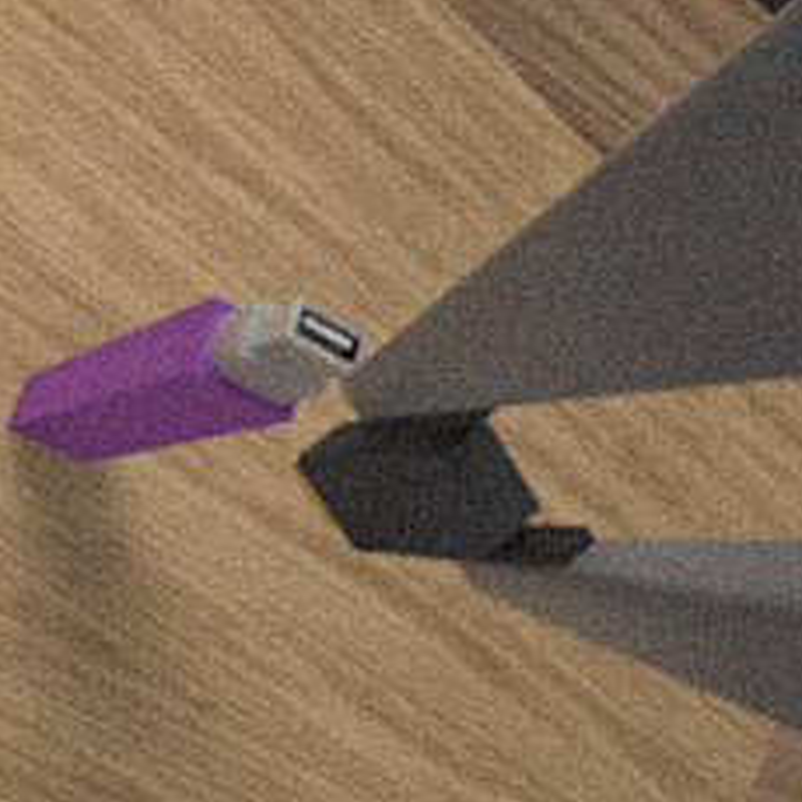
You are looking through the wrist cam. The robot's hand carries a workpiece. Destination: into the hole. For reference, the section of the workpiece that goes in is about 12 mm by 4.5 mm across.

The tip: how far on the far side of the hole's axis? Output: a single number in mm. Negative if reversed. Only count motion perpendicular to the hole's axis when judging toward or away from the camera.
-14.8
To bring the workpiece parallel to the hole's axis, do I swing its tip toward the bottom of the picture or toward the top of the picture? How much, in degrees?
1° down
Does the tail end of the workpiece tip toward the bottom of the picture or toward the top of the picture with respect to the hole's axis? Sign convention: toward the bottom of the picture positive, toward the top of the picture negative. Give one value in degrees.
1
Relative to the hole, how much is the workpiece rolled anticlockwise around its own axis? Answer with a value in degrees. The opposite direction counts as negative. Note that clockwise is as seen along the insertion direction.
-32
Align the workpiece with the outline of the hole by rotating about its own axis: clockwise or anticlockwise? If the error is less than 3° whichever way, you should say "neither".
anticlockwise
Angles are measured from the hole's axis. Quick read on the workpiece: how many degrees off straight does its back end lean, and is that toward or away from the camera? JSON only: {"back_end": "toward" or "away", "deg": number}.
{"back_end": "toward", "deg": 9}
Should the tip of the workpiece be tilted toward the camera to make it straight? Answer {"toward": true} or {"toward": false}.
{"toward": true}
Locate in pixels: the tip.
(317, 487)
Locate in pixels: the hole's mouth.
(328, 336)
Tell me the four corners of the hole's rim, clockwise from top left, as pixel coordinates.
(303, 306), (361, 340), (353, 365), (294, 332)
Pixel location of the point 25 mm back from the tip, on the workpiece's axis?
(389, 485)
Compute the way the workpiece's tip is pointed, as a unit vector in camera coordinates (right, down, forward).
[-0.41, 0.02, 0.91]
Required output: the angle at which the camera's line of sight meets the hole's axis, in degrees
33
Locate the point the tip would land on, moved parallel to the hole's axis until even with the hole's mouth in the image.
(283, 491)
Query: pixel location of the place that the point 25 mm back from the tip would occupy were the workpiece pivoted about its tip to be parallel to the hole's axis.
(412, 477)
